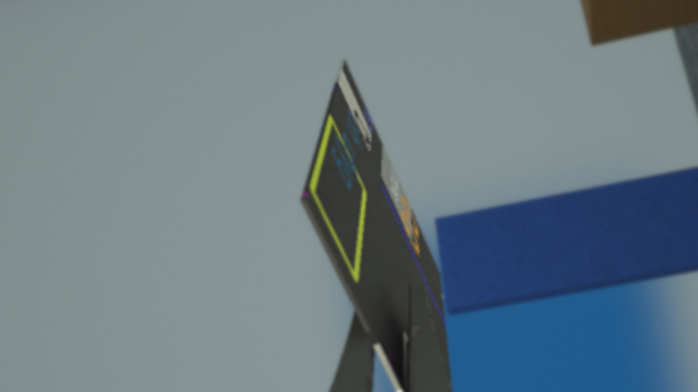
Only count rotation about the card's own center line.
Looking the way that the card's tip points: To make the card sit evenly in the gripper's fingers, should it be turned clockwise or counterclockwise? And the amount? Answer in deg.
clockwise, 24°

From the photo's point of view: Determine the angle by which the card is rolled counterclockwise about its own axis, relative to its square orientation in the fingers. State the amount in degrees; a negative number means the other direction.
24

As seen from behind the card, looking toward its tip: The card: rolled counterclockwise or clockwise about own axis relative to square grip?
counterclockwise
